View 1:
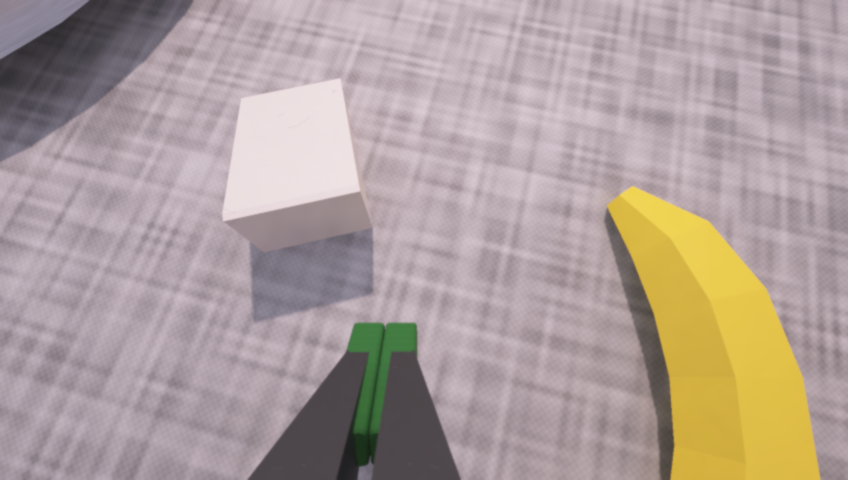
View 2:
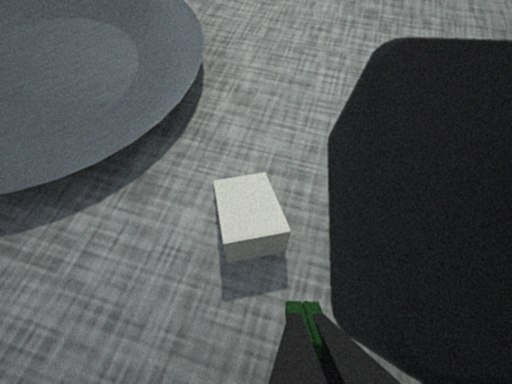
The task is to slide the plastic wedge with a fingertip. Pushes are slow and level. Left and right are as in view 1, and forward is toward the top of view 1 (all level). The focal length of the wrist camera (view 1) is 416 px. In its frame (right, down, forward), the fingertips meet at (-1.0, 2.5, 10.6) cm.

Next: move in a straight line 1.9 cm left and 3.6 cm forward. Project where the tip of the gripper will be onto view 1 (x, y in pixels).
(322, 205)

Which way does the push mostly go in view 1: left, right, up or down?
up

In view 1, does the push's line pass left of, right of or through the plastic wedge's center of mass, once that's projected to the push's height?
Through it

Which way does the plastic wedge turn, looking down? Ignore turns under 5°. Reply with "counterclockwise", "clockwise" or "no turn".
no turn
